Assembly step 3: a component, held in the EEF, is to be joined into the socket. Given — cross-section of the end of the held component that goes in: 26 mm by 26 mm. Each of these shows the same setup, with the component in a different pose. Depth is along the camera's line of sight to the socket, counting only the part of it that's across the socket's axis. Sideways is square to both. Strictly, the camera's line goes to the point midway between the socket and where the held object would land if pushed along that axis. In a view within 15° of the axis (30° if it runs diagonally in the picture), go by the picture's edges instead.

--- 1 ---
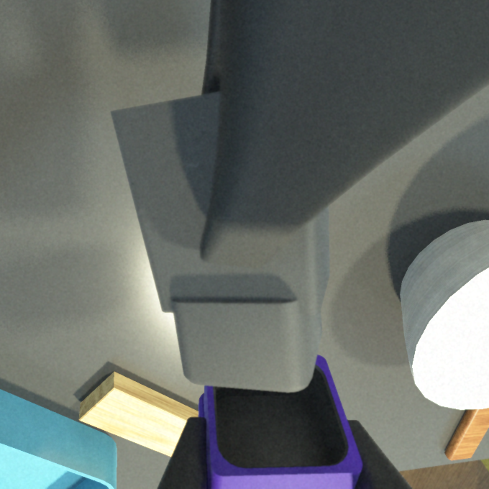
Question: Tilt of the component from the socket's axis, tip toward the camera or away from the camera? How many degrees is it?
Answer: toward, 16.2 degrees

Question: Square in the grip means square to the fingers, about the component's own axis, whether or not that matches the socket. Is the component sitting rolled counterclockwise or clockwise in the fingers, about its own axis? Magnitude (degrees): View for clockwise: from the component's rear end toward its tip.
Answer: clockwise, 14.6 degrees

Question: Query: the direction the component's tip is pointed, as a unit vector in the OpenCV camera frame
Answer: [0.14, 0.96, 0.23]

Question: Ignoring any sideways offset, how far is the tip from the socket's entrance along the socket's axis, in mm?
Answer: 23 mm

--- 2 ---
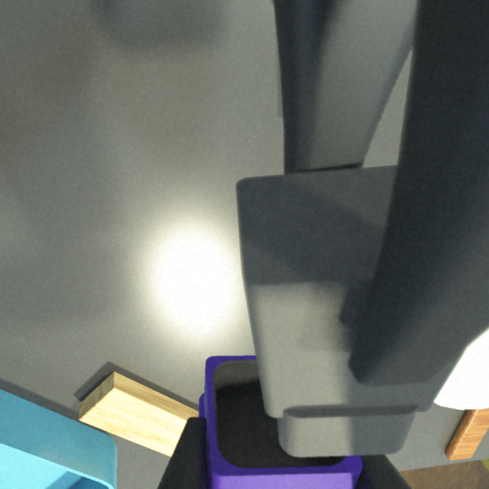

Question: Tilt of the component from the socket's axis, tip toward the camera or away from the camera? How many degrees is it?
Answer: away, 10.7 degrees

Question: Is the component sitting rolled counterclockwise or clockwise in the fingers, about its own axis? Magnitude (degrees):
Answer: clockwise, 9.8 degrees

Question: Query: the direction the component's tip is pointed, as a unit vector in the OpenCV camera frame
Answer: [0.11, 0.76, 0.65]

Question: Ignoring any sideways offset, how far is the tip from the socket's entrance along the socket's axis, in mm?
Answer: 10 mm

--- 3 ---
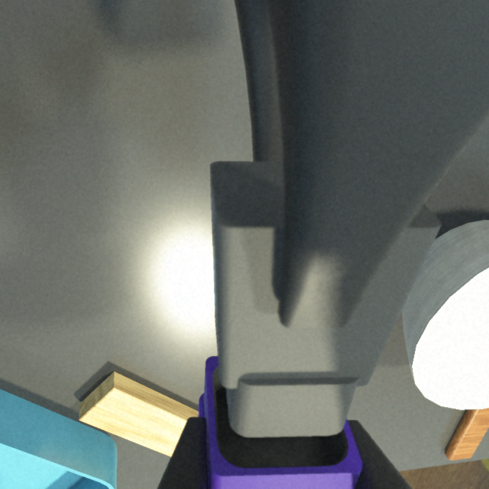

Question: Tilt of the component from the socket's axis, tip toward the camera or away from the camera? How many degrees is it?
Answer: 0.0 degrees

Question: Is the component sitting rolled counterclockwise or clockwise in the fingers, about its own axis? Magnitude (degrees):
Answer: 0.0 degrees

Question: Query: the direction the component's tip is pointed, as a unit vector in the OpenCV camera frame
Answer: [-0.03, 0.85, 0.53]

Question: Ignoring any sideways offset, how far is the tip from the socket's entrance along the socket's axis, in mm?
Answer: 7 mm

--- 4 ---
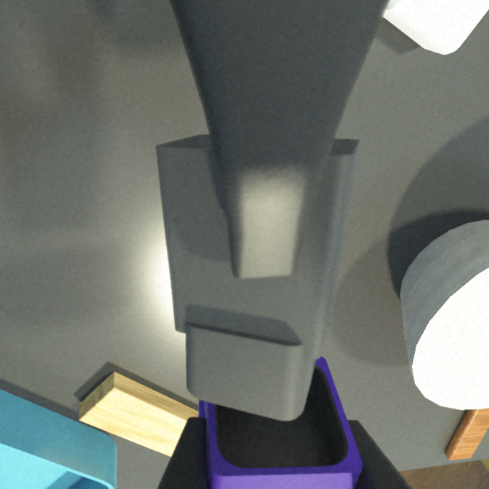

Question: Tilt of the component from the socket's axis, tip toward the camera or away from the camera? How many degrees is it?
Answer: toward, 13.7 degrees

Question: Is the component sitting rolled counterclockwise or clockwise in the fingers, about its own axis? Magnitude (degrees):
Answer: clockwise, 23.7 degrees

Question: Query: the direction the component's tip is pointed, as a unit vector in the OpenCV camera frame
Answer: [0.00, 0.95, 0.30]

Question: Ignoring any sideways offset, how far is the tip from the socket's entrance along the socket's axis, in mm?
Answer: 12 mm

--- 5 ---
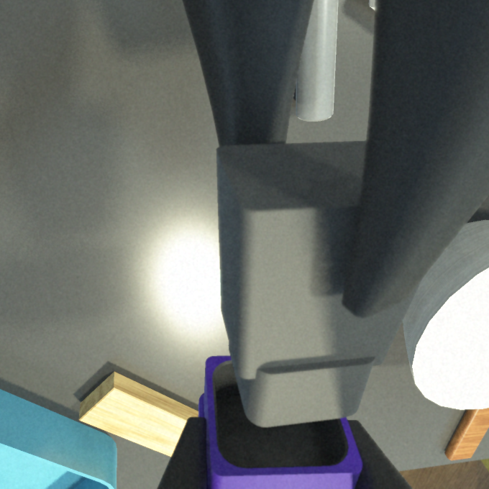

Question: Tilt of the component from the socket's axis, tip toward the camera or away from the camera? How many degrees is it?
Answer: away, 0.5 degrees

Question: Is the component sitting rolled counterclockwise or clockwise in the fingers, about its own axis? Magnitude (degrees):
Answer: clockwise, 19.9 degrees

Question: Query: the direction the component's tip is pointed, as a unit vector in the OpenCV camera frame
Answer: [-0.02, 0.84, 0.54]

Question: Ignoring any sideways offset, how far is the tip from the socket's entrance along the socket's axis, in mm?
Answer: 11 mm

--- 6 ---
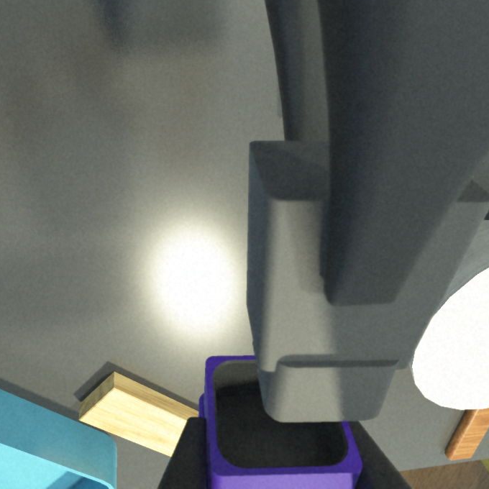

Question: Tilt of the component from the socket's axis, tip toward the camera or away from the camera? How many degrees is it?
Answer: toward, 0.2 degrees

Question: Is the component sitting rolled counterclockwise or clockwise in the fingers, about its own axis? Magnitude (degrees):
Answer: 0.0 degrees

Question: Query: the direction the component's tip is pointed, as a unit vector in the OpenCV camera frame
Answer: [-0.03, 0.85, 0.53]

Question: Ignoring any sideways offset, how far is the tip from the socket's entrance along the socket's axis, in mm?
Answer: 11 mm

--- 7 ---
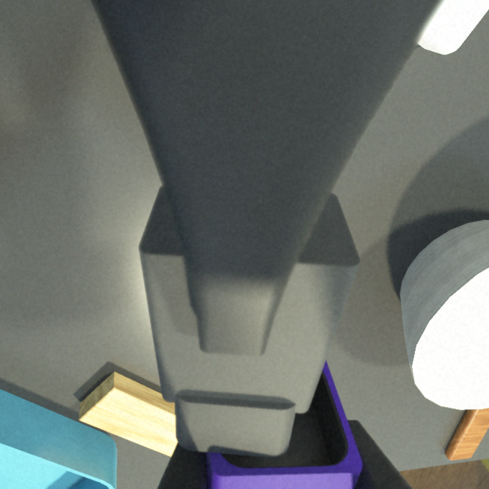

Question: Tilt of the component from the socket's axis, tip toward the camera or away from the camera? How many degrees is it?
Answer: away, 0.5 degrees

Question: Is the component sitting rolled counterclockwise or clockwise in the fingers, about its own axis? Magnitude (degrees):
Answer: 0.0 degrees

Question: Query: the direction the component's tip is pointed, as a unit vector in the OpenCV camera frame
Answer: [-0.02, 0.84, 0.54]

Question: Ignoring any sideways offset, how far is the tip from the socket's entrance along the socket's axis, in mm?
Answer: 1 mm

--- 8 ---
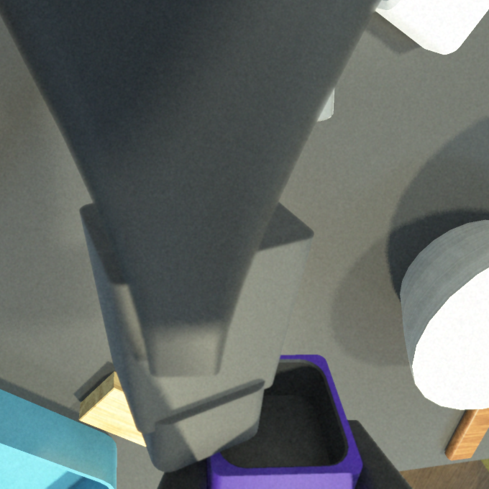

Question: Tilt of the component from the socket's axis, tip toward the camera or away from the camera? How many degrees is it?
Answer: away, 0.6 degrees

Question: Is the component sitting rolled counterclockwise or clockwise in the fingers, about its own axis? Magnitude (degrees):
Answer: counterclockwise, 22.0 degrees

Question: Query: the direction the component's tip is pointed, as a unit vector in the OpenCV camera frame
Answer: [-0.03, 0.84, 0.54]

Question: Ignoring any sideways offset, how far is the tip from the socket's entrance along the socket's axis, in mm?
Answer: 2 mm
